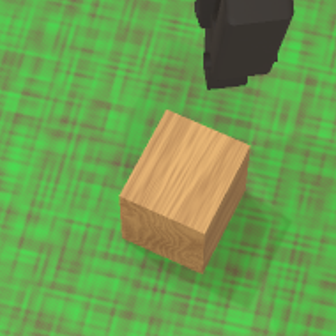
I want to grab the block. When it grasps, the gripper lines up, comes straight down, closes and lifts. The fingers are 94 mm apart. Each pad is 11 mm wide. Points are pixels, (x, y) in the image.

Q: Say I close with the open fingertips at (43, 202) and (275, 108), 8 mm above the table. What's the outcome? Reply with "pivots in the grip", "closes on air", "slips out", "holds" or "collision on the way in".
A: slips out
